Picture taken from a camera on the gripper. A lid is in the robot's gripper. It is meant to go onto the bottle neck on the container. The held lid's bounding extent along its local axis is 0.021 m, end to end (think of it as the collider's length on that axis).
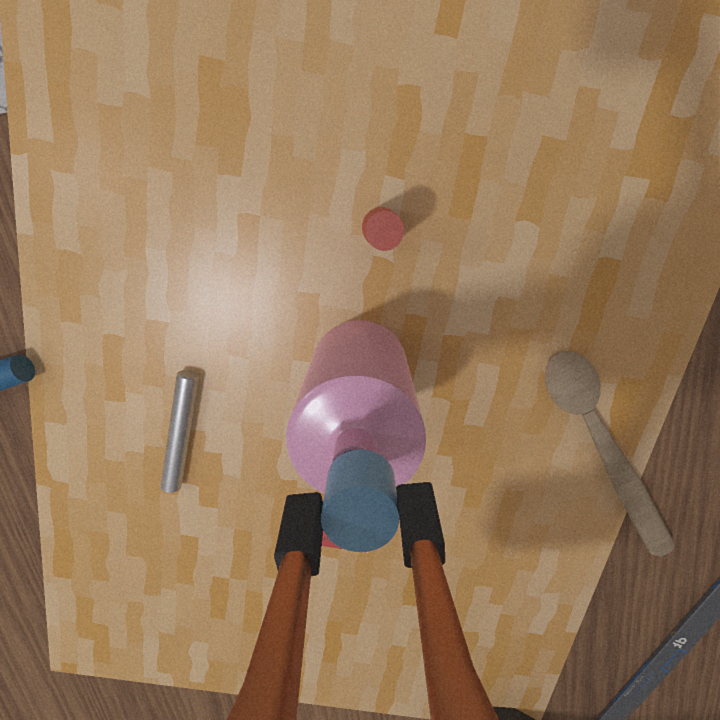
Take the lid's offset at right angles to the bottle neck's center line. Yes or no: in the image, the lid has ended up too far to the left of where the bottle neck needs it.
No
